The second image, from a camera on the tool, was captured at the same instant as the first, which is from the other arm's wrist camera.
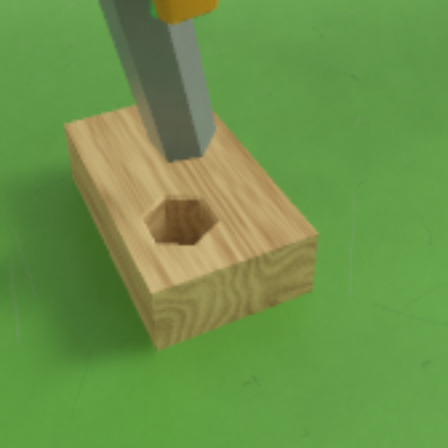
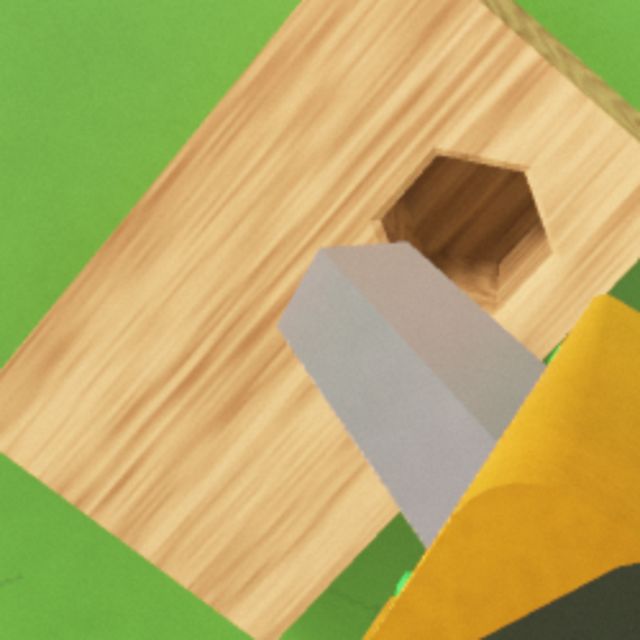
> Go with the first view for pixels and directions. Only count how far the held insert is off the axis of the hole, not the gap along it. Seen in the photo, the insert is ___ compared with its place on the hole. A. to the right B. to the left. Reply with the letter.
A
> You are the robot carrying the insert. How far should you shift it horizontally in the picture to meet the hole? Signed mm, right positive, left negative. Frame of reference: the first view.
-2 mm
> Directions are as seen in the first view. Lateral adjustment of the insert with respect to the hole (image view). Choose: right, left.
Left
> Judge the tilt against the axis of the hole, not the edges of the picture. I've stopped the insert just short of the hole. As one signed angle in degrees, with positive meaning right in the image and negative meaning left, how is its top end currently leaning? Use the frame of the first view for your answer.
-8°
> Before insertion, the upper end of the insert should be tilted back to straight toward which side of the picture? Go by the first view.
Right
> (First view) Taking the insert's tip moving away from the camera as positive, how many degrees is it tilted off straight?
19°
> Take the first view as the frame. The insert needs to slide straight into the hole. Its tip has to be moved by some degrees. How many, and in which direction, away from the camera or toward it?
19 degrees, toward the camera.
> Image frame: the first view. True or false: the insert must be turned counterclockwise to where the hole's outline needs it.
False
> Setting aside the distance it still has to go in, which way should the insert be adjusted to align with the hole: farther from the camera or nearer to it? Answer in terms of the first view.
Nearer
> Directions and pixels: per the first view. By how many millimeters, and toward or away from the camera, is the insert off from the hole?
10 mm away from the camera.
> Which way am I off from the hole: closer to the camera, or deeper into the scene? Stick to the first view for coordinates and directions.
Deeper into the scene.
